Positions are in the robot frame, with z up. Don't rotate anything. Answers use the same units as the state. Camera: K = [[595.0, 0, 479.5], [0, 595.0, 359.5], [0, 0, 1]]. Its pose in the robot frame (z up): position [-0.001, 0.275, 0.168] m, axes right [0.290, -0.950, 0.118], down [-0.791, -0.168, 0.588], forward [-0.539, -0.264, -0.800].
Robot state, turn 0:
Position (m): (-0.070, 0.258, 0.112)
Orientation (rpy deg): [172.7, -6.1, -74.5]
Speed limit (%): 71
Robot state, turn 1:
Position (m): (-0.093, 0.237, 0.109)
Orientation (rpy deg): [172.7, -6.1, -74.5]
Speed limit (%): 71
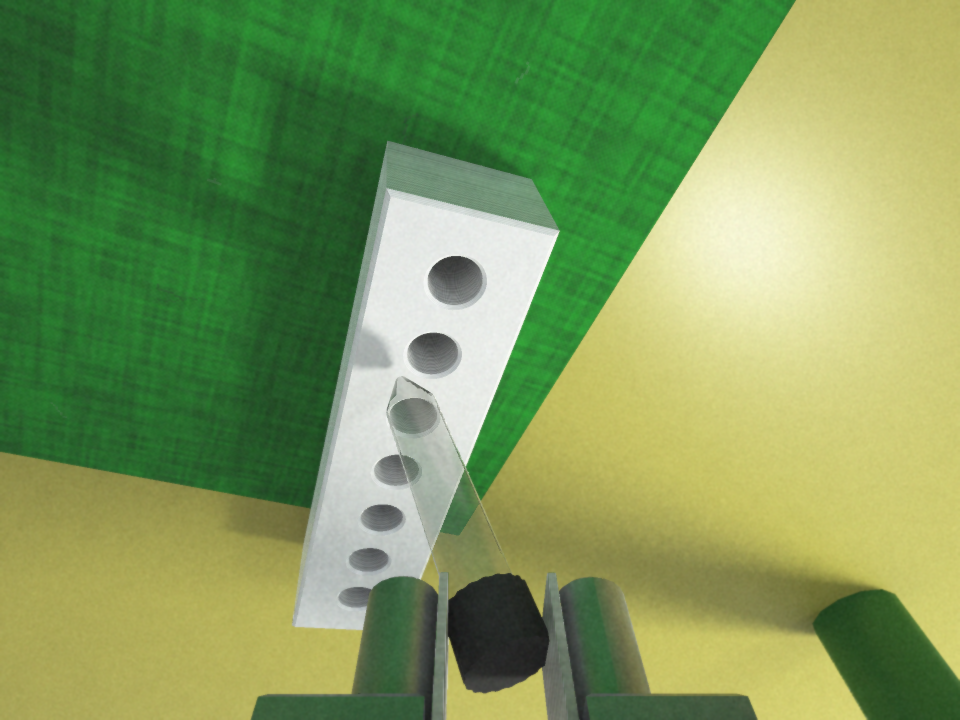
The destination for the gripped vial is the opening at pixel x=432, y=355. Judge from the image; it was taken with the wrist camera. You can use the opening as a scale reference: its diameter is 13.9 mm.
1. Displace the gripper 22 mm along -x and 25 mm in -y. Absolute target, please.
(-0.115, 0.212, 0.109)
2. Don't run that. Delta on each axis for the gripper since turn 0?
(-0.023, -0.021, -0.003)
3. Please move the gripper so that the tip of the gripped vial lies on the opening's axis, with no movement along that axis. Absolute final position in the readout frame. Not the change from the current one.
(-0.087, 0.230, 0.109)
